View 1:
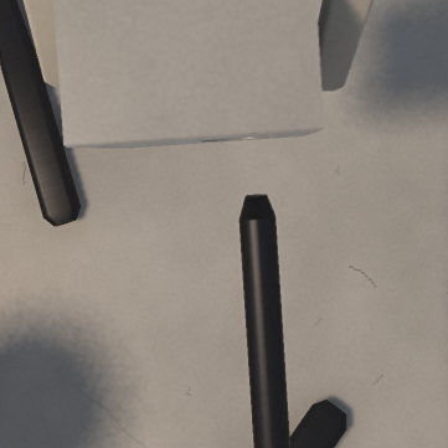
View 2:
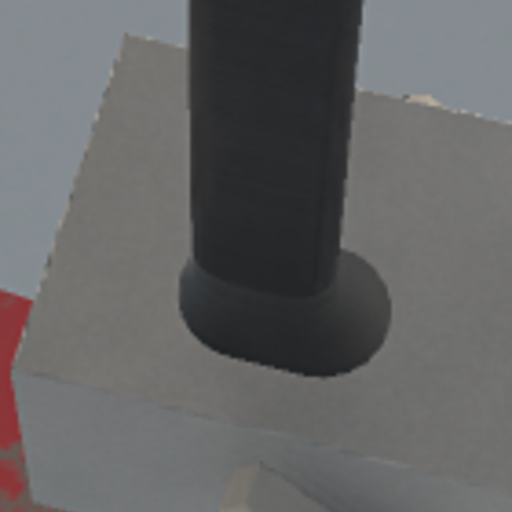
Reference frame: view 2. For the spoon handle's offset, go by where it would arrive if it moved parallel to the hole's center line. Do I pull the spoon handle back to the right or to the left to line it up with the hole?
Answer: right
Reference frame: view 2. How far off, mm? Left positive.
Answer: 2 mm
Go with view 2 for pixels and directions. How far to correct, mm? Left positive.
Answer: -2 mm
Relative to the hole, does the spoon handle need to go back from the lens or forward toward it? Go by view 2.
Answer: Back from the lens, 2 mm.
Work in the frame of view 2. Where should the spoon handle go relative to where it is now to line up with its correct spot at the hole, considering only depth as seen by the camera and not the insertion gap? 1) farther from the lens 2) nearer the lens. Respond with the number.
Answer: 1
